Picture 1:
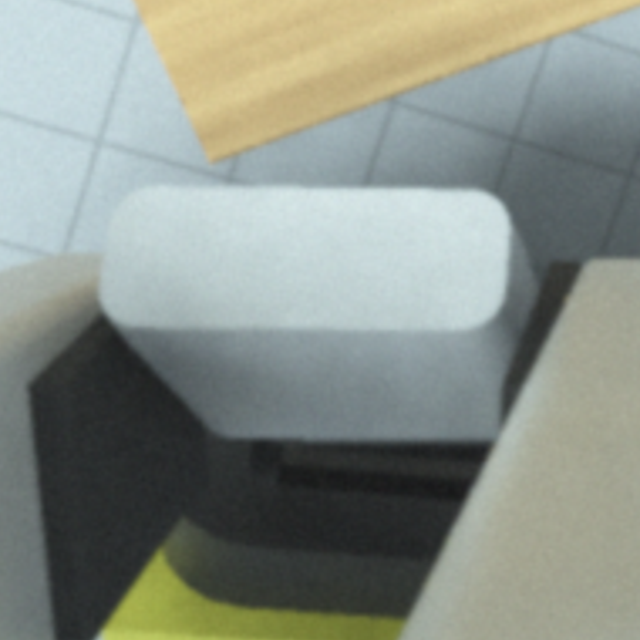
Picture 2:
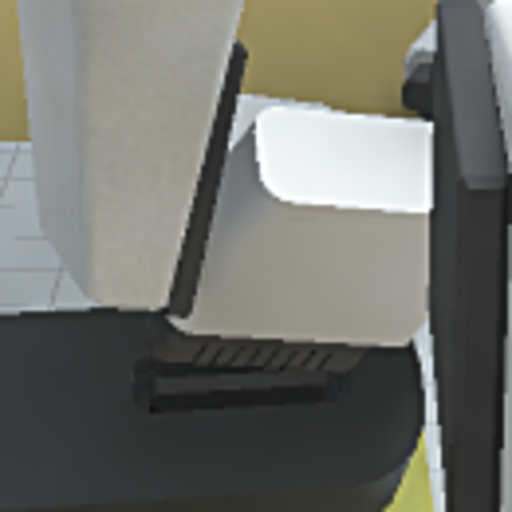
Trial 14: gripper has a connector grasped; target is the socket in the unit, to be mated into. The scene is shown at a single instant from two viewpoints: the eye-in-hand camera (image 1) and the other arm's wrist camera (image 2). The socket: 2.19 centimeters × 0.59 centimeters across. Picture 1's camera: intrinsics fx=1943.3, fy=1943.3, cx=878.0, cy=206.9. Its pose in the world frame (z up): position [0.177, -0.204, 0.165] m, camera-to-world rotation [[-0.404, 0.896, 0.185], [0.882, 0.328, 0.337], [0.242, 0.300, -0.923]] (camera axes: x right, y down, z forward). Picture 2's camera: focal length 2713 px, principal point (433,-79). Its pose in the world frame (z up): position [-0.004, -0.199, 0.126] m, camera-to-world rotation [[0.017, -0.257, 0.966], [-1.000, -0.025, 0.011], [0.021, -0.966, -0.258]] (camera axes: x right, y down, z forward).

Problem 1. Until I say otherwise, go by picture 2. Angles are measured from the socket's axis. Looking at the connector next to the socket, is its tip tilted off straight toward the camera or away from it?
Its tip is tilted off toward the camera.
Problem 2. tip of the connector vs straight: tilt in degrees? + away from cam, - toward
-11°
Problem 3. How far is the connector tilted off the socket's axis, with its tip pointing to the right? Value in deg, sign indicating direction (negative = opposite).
-13
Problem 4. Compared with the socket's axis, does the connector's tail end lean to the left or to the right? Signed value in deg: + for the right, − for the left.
+13
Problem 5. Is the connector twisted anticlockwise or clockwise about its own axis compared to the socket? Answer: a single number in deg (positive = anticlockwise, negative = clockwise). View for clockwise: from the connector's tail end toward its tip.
0
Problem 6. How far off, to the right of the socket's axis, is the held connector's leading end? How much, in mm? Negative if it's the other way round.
-0.1
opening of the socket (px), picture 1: (389,460)
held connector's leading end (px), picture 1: (404,415)
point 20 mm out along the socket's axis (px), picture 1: (419,364)
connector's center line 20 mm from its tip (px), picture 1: (352,330)
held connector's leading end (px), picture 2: (251,343)
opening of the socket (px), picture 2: (242,378)
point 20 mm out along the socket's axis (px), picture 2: (262,301)
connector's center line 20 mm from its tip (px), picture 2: (330,241)
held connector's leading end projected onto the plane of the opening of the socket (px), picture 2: (241,379)
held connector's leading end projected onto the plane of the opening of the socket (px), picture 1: (390,459)
